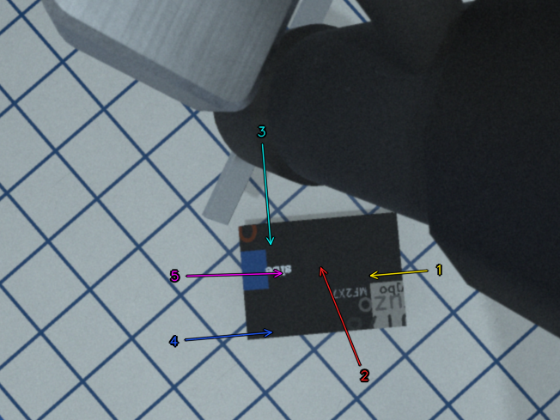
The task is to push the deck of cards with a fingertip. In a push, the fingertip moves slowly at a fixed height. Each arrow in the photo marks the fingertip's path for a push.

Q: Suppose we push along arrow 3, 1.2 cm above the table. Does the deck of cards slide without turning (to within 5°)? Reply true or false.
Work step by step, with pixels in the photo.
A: The push goes from [262, 143] to [270, 244].
In the photo, it goes mostly down.
The center of mass is at [322, 273].
The push's line passes left of the center of mass.
Pushing down, left of the center of mass, turns it counterclockwise.
Answer: false
